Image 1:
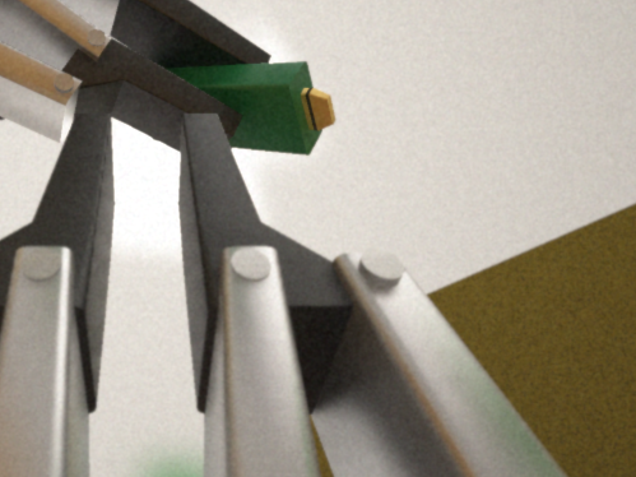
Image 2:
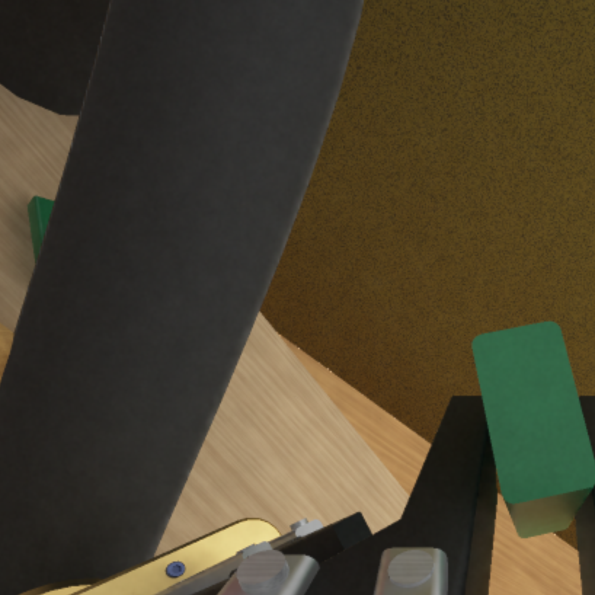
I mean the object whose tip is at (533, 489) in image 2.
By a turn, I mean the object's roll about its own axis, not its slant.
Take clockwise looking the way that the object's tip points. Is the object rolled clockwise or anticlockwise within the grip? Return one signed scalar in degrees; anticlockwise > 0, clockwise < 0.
+12

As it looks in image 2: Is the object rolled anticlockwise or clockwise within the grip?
anticlockwise

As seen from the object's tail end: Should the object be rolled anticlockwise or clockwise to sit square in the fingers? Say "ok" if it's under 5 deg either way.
clockwise
